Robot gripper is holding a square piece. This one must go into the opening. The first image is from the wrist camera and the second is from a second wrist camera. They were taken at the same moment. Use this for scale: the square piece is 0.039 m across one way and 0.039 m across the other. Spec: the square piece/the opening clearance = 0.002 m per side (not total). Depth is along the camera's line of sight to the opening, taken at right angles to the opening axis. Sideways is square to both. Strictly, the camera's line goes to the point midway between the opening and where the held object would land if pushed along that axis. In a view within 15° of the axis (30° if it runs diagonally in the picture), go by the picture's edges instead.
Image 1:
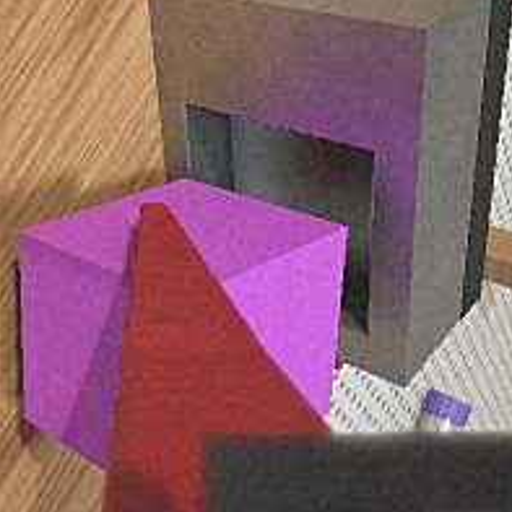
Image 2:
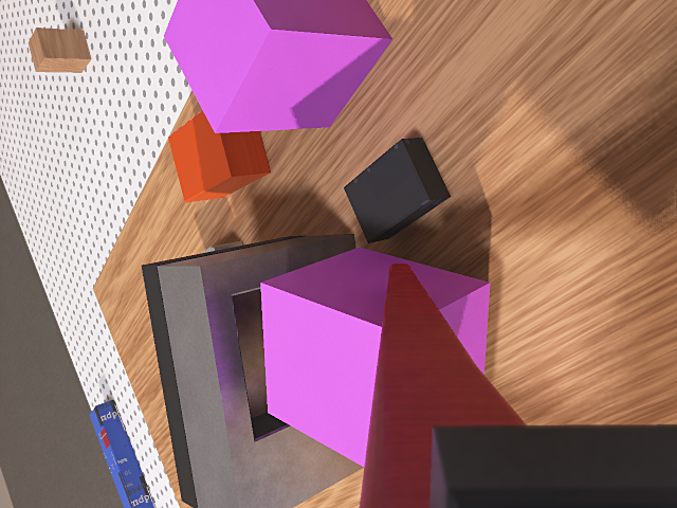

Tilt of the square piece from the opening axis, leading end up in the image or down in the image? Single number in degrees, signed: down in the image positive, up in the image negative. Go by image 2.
-11
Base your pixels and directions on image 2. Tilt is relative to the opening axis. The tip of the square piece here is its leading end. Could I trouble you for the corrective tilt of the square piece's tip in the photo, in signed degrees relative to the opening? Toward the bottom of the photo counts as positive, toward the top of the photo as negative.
+11°
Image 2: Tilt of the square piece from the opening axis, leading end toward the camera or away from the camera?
Toward
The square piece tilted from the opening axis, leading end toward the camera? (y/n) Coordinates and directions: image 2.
Yes
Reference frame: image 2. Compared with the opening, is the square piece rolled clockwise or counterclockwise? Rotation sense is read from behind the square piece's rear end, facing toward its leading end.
Counterclockwise
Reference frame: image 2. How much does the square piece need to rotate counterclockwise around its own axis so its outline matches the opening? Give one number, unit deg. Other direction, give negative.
-4
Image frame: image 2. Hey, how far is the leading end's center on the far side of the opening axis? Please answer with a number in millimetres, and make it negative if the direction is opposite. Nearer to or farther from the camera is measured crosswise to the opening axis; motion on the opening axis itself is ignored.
-7.0
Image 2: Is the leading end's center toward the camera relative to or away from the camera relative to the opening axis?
Toward
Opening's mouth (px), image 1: x=273, y=217
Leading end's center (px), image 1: x=254, y=290
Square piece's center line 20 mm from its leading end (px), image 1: x=189, y=321
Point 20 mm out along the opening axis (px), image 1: x=216, y=265
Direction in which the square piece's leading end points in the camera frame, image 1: [0.74, -0.22, 0.63]
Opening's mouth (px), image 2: x=302, y=348
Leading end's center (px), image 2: x=315, y=326
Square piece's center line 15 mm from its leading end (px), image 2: x=353, y=342
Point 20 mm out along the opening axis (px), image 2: x=345, y=355
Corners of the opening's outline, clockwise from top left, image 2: x=233, y=296, x=342, y=267, x=360, y=392, x=255, y=439
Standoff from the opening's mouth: 13.3 mm
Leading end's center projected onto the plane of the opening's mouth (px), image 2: x=287, y=323
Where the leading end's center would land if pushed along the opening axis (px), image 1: x=290, y=258
